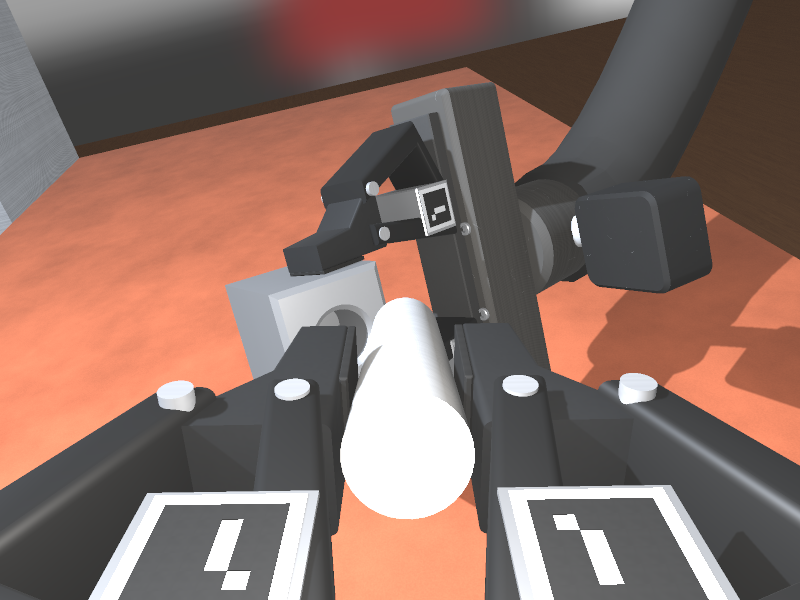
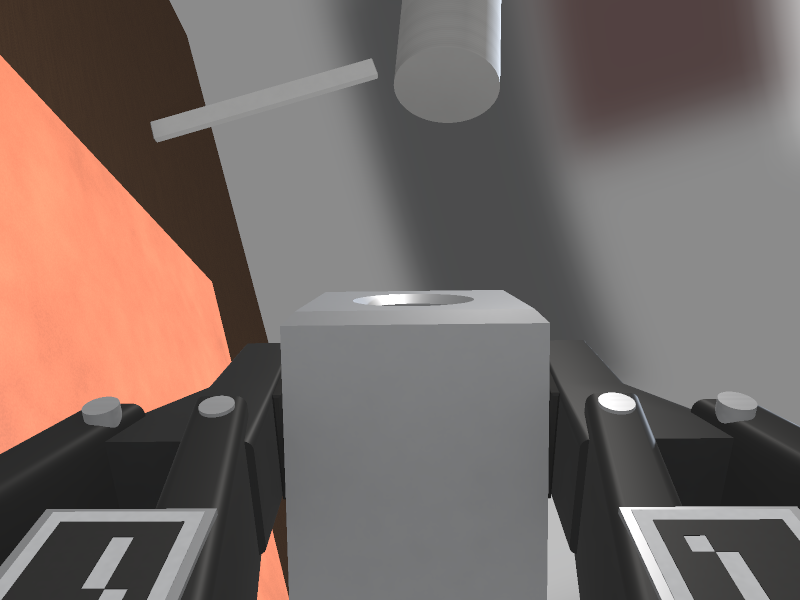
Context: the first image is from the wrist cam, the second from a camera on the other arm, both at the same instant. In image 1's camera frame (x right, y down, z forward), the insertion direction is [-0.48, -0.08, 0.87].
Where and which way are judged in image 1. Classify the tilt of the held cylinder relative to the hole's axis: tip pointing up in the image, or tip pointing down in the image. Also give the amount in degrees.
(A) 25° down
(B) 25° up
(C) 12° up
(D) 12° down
C

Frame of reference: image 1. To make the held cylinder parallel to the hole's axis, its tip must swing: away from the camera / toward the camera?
toward

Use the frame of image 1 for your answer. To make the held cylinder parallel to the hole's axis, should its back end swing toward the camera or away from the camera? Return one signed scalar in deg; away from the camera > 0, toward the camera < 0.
27

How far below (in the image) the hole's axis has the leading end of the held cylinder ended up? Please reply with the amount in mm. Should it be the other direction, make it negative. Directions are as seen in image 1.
-6.7

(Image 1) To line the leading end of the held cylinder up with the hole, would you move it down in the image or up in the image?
down

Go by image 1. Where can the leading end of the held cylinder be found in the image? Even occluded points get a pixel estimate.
[405, 329]

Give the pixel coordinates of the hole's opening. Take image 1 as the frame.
[344, 337]

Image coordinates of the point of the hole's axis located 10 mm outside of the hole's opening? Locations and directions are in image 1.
[358, 342]

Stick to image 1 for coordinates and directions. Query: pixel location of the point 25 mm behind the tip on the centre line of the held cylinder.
[405, 351]

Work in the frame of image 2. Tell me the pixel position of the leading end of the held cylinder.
[446, 88]

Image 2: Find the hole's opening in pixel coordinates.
[413, 299]

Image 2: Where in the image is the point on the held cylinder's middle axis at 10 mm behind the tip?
[449, 40]

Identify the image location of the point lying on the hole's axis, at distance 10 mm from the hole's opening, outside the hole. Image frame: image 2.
[412, 239]

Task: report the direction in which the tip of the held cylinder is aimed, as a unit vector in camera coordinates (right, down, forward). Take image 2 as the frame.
[-0.07, 0.92, -0.39]

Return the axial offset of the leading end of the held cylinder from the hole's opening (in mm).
33.7

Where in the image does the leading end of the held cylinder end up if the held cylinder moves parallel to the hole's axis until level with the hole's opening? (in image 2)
[447, 301]

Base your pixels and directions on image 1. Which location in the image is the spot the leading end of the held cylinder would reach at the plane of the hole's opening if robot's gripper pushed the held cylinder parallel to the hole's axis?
[350, 316]

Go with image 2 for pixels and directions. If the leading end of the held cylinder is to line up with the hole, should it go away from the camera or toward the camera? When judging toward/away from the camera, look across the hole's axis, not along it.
away

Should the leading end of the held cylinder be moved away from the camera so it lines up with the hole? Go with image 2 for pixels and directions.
yes
